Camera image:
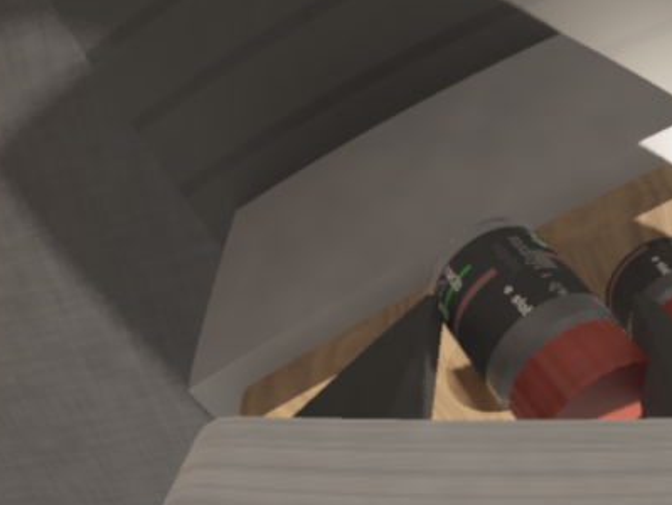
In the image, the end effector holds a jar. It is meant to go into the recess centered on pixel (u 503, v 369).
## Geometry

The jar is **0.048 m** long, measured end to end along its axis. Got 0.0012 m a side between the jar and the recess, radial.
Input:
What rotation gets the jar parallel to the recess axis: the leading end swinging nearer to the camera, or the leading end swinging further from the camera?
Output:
Further

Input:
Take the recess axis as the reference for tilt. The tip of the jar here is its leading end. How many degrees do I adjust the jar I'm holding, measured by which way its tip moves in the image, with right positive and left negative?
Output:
13°

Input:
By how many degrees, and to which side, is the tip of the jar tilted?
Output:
13° to the left

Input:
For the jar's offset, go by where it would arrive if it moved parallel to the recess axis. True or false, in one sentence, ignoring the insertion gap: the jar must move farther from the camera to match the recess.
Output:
True, it must move farther from the camera.

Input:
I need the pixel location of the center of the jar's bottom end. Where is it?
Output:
[480, 266]

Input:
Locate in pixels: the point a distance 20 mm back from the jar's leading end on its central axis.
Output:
[525, 320]

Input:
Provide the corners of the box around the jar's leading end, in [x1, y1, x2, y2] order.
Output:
[431, 220, 526, 308]

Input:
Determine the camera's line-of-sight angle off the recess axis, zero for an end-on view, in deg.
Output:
41

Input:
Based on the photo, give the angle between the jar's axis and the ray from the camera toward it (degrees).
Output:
49

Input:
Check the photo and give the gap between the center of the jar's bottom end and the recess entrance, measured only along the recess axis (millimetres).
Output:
4.6

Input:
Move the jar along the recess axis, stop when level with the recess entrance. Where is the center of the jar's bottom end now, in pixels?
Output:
[476, 256]

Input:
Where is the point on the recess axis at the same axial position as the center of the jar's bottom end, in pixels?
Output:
[507, 379]

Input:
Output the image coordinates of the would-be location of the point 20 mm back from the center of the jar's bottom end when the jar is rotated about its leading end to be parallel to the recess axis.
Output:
[499, 312]
